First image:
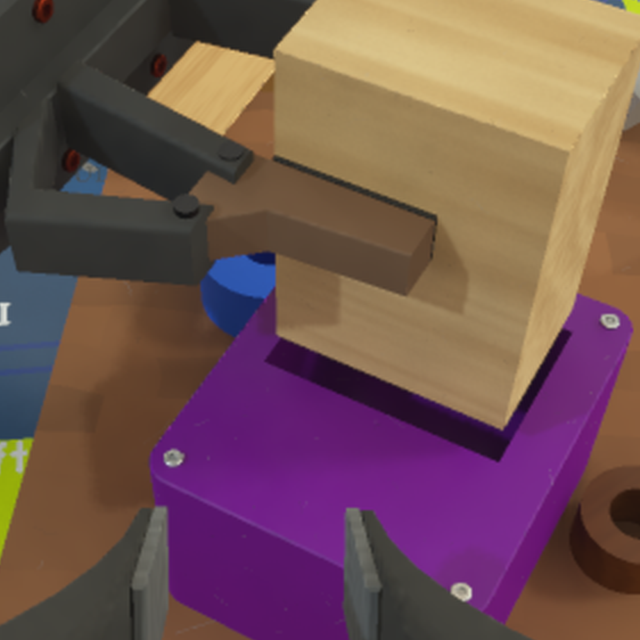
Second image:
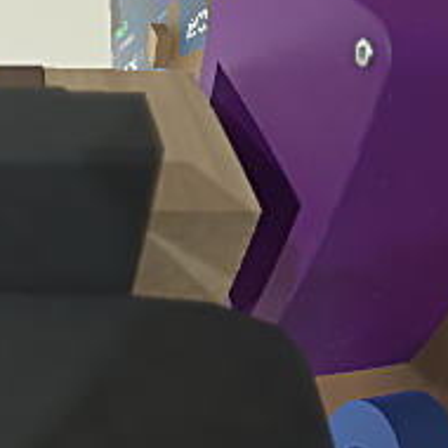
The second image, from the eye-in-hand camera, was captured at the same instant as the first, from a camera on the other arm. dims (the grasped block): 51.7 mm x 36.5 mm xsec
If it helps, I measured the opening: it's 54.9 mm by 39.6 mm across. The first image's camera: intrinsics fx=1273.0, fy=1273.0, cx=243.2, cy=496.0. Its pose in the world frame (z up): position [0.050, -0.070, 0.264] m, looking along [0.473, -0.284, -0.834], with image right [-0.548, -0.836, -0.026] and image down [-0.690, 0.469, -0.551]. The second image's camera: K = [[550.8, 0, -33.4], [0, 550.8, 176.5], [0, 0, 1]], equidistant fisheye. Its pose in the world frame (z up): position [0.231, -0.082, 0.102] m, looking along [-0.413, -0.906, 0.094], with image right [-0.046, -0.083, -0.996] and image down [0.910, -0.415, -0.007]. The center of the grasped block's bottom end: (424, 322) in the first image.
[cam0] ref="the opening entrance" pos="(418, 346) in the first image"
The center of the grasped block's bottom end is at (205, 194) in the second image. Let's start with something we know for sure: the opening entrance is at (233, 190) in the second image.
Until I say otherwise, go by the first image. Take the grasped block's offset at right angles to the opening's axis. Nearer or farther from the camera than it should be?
farther
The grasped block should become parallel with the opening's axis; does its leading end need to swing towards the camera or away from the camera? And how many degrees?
0°
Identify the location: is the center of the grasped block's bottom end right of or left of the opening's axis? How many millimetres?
right, 0.5 mm
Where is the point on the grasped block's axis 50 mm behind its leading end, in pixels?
(450, 137)
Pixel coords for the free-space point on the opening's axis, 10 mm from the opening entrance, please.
(423, 315)
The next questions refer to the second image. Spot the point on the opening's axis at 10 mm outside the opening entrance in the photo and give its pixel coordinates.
(194, 190)
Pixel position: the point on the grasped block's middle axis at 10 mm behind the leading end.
(165, 194)
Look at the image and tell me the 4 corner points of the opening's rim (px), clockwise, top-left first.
(217, 60), (301, 205), (240, 337), (190, 182)
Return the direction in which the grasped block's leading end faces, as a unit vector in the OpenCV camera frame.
[1.00, 0.01, -0.09]
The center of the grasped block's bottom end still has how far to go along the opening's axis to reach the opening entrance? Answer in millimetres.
6.8 mm
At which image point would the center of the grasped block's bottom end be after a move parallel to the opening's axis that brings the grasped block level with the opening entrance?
(232, 194)
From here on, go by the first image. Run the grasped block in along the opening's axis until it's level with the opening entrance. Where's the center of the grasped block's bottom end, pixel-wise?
(421, 343)
